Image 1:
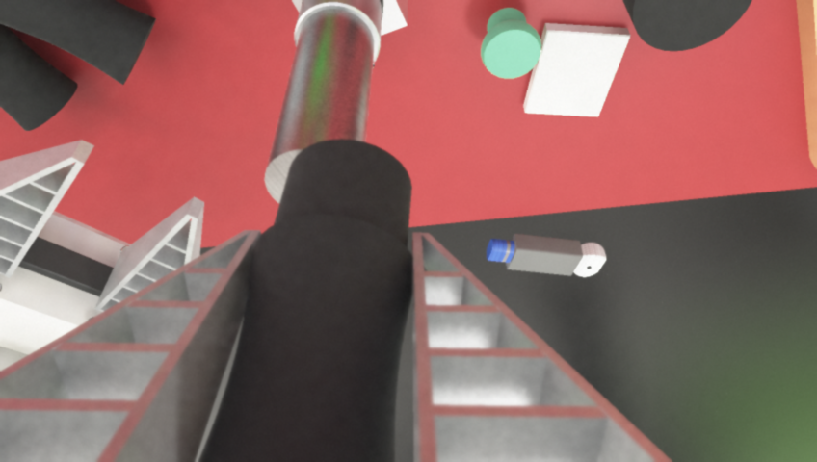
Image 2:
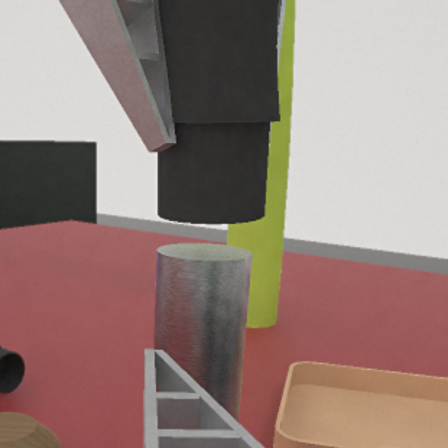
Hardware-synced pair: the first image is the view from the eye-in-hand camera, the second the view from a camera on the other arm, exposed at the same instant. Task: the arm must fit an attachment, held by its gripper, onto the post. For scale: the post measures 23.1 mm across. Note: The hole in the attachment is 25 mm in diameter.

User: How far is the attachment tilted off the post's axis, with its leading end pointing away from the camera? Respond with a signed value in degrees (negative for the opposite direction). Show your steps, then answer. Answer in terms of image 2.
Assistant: If it were straight, the attachment would be seen about 83° from end-on
It's seen about 81° from end-on
Its back end leans 83 - 81 = 2° closer to the camera, so its leading end points farther from the camera
Answer: 2
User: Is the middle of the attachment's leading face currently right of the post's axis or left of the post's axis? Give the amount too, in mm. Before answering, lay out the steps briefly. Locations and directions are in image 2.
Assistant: Leading end at [210, 215], post at [204, 251]
Gap along the axis ≈ 7.2 mm
Pushed straight on, it lands at [209, 243]
Its miss has a component of 4.3 px right
Scale that way ≈ 3.98 px/mm
Offset = 4.3 / 3.98 = 1.1 mm
Answer: Right, 1.1 mm
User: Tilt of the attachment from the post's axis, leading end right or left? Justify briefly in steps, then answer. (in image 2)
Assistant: Leading end at [210, 215]
30 mm back along its center line: [214, 89]
If it were straight, that would be at [218, 89]
The difference has a component of 3.8 px left
At about 4.16 px/mm, that's 3.8 / 4.16 = 0.9 mm
Its back end leans asin(0.9 / 30) = 2° that way, so its leading end points right
Answer: Right
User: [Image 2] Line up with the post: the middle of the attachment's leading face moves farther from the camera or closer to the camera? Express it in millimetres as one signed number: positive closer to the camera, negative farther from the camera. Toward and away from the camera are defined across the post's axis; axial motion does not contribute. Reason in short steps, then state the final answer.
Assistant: Image 2: leading end at [210, 215], post at [204, 251]
Image 1: leading end at [350, 185], post at [313, 185]
Let g be the gap along the axis, d the offset away from image 2's camera, and s the offset to the right in image 2
s ≈ 1.1 mm
In image 2 it looks 9.3 mm out along the axis: 0.98 g + 0.18 d = 9.3
In image 1 it looks -1.5 mm out along the axis: 0.73 g - 0.57 d + 0.39 s = -1.5
Solving: g = 7.2 mm, d = 12.6 mm
Answer: 12.6
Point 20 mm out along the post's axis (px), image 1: [302, 250]
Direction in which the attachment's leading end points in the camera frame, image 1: [0.07, -0.77, 0.64]
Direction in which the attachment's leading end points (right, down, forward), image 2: [0.01, 0.93, 0.36]
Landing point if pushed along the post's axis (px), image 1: [353, 162]
